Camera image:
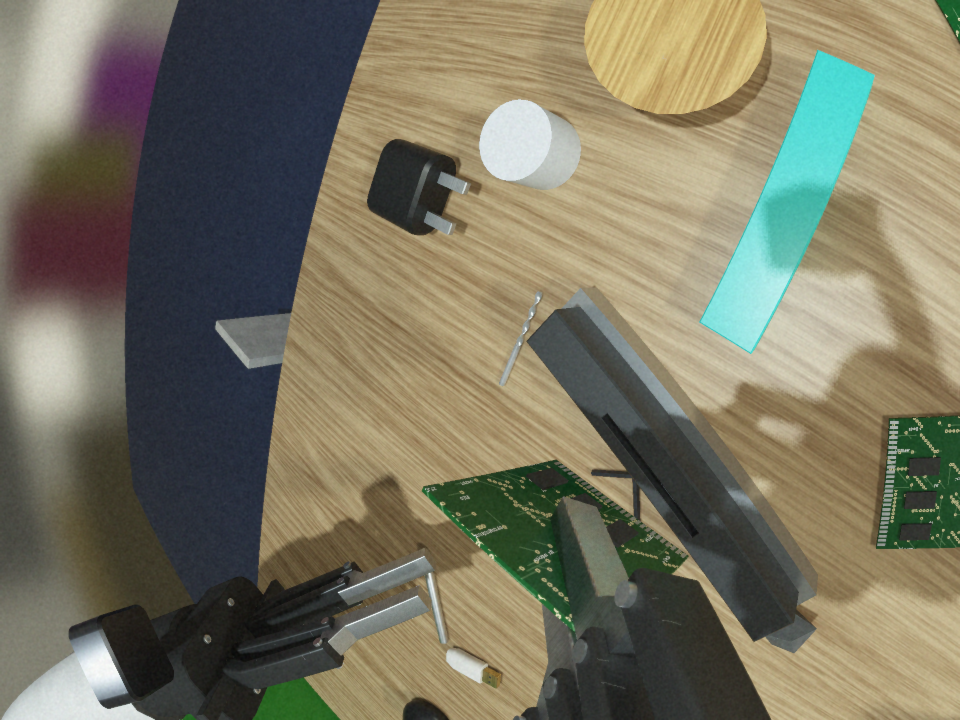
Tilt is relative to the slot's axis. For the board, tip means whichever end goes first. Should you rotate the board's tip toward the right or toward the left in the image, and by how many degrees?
Toward the left, 4°
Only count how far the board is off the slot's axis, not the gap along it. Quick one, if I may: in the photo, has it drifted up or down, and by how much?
Down, 0.9 mm
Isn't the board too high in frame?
No
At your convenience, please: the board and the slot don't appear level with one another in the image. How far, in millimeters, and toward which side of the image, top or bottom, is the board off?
Toward the bottom, 0.9 mm
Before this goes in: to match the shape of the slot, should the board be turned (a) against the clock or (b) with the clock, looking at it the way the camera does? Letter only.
b
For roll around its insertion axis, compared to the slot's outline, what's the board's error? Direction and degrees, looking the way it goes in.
Counterclockwise 23°
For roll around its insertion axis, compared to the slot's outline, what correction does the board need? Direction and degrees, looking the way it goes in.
Clockwise 23°
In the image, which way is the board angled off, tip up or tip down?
Tip down
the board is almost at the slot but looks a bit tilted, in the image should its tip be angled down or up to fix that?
its tip should be angled up.
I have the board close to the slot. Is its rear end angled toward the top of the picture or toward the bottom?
Top
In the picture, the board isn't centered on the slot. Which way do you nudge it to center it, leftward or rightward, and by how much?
Rightward, 1.0 mm
